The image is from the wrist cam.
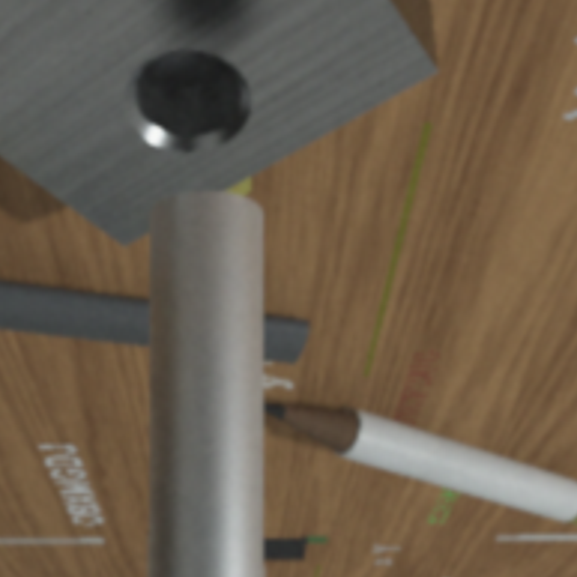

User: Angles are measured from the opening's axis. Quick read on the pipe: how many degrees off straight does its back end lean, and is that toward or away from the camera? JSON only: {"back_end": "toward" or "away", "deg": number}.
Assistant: {"back_end": "away", "deg": 17}

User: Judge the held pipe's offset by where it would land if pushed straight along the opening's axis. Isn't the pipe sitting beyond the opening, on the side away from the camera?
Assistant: No

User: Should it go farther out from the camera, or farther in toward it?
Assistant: Farther out from the camera, 1 mm.

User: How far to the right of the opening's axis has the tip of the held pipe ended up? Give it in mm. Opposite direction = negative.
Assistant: 3

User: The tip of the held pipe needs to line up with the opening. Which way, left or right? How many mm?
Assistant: Left, 3 mm

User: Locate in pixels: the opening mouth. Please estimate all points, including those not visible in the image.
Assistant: (188, 104)

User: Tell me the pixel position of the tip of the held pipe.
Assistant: (206, 215)

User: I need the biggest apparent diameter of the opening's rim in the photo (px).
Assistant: 107 px

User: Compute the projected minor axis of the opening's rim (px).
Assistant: 85 px

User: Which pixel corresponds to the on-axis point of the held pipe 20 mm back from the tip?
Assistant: (206, 363)

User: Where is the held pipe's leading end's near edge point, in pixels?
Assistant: (207, 190)

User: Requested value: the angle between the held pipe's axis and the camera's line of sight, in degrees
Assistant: 67°

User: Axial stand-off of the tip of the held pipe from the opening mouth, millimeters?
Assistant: 20 mm

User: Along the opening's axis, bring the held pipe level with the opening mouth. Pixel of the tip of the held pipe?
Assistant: (207, 99)
